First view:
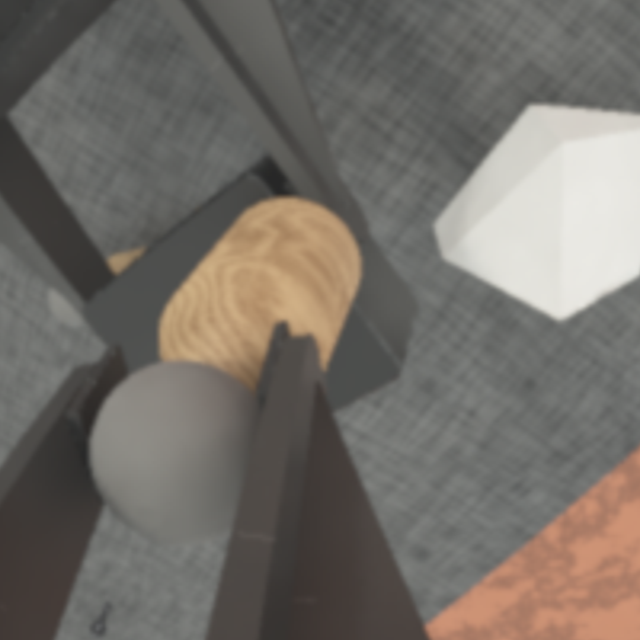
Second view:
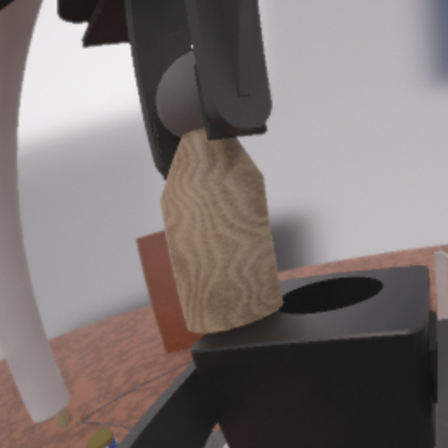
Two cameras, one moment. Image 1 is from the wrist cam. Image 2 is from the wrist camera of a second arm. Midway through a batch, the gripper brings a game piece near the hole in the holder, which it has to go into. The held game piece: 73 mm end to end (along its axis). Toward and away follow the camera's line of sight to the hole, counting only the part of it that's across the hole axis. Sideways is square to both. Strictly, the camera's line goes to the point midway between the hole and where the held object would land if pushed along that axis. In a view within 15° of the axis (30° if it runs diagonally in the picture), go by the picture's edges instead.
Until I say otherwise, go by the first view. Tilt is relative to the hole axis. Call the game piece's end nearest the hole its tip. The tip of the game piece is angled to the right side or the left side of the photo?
It is angled to the left side.

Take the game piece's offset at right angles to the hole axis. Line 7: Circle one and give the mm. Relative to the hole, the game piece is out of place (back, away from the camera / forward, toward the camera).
Forward, toward the camera, 27 mm

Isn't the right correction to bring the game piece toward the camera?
No

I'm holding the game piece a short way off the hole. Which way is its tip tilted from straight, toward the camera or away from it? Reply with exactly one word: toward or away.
toward
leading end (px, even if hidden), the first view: [292, 262]
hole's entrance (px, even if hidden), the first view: [240, 356]
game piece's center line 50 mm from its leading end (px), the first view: [208, 407]
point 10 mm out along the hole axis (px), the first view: [226, 379]
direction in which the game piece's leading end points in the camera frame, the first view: [0.11, -0.59, 0.80]
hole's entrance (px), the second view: [328, 293]
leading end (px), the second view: [235, 314]
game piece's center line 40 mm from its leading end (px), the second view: [209, 168]
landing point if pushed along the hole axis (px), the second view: [235, 316]
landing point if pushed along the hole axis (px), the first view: [293, 261]
